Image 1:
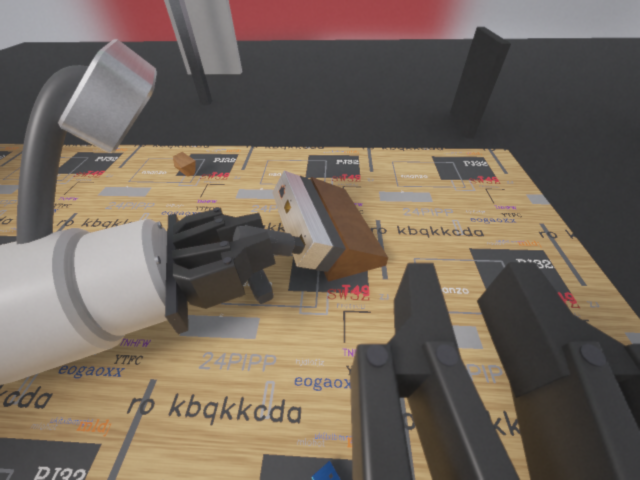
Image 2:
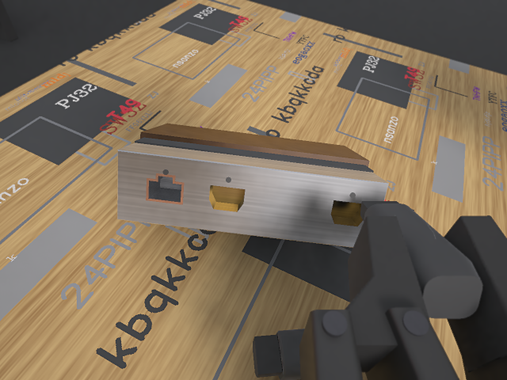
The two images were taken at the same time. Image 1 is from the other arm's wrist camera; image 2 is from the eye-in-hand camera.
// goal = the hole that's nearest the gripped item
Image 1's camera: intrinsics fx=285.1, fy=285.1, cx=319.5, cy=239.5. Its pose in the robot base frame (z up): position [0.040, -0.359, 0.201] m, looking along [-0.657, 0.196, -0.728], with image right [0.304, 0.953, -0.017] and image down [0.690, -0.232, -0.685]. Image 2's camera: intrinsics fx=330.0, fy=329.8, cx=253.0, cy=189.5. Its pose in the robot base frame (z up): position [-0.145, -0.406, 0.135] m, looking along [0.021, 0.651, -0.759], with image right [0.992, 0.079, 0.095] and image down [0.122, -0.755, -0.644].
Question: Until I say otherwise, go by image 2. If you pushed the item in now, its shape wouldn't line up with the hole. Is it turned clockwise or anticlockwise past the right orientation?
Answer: It's turned anticlockwise past it.
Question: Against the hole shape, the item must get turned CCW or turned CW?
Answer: CW
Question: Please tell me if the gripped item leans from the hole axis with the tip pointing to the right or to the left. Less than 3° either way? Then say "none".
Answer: none
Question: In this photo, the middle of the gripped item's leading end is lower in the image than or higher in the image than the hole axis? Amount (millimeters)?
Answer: higher, 3 mm
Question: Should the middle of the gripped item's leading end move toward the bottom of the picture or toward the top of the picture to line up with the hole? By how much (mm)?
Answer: down, 3 mm
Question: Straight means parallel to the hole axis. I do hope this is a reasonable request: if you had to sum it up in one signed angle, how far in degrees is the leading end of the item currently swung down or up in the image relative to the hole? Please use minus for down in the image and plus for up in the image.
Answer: +3°
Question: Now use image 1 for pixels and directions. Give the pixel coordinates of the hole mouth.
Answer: (300, 243)
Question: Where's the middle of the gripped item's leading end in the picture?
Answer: (300, 246)
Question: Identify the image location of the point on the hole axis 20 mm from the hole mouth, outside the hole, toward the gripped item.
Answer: (277, 238)
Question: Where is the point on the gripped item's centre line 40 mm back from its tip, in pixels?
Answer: (247, 238)
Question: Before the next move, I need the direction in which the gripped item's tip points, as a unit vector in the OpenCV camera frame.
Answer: [0.83, 0.14, 0.54]
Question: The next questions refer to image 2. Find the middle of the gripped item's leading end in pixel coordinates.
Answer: (377, 212)
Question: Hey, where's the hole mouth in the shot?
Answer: (348, 213)
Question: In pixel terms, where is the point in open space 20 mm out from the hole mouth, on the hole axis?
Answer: (365, 236)
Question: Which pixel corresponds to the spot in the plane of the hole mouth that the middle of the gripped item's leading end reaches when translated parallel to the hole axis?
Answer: (372, 207)
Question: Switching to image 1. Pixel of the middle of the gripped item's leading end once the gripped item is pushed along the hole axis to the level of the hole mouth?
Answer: (305, 247)
